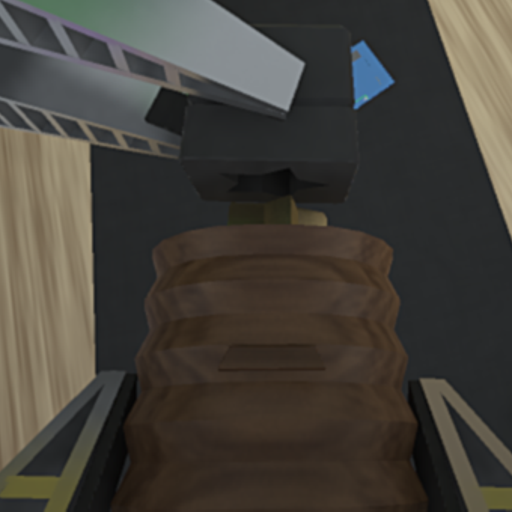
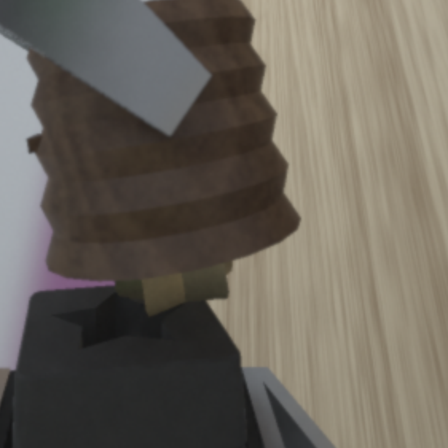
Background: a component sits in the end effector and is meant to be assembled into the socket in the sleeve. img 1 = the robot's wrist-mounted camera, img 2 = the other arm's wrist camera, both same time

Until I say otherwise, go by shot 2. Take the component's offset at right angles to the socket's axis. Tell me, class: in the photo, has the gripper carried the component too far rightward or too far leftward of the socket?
It has carried it too far rightward.
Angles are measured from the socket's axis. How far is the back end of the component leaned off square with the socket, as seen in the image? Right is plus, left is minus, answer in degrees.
-7.3°
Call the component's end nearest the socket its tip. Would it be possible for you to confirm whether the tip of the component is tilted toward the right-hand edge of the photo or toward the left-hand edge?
It is tilted toward the right-hand edge.
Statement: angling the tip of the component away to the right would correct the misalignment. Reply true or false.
false
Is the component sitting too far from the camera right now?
Yes
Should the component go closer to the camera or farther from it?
Closer
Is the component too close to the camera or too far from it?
Too far
